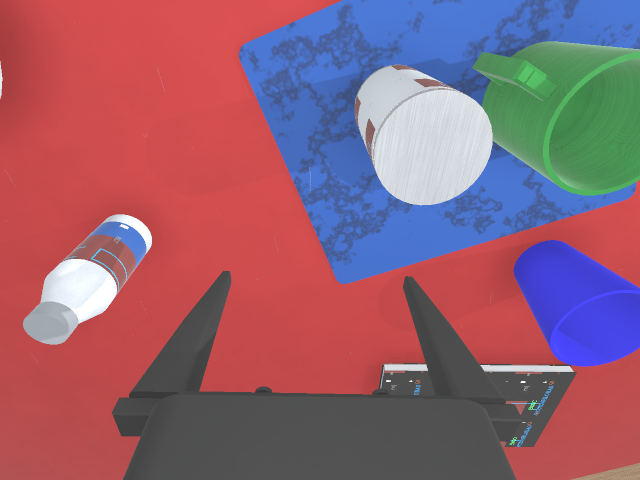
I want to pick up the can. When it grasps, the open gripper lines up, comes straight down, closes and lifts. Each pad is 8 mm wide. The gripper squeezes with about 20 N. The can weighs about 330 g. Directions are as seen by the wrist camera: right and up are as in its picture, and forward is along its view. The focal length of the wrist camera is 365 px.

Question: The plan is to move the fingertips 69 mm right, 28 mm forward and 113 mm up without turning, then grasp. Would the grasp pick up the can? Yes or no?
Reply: No
